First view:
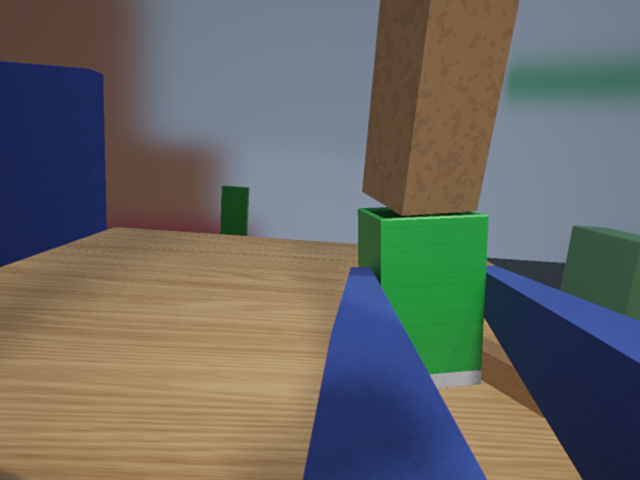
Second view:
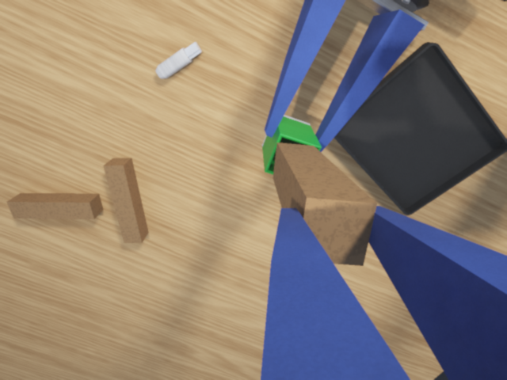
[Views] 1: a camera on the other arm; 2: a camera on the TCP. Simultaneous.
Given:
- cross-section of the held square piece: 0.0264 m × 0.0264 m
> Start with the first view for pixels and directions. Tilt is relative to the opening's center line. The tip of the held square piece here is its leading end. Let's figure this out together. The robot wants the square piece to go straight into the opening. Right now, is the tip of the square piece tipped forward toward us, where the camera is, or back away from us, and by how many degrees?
Back away from us, 10 degrees.
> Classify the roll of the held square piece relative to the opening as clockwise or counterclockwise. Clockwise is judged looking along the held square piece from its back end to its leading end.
counterclockwise
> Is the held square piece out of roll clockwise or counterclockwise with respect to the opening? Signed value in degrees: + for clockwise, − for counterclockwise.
-14
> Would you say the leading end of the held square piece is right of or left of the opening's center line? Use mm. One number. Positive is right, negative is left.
0
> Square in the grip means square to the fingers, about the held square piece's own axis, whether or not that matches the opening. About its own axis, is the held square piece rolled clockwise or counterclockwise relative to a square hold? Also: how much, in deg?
6 degrees clockwise
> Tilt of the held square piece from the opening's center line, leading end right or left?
left
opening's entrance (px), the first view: (416, 211)
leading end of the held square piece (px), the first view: (416, 200)
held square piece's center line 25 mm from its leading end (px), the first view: (428, 120)
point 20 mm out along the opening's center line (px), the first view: (417, 147)
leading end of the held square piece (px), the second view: (293, 162)
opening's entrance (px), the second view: (292, 160)
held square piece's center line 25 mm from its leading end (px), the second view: (298, 170)
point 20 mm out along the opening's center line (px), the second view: (295, 172)
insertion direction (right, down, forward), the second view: [-0.01, -0.50, 0.87]
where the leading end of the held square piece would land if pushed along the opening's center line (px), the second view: (292, 160)
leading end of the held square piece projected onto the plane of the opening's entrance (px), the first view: (416, 211)
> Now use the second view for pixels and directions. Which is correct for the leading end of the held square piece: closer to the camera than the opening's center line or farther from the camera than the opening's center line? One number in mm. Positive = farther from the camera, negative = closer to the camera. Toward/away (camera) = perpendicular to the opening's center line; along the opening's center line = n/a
0
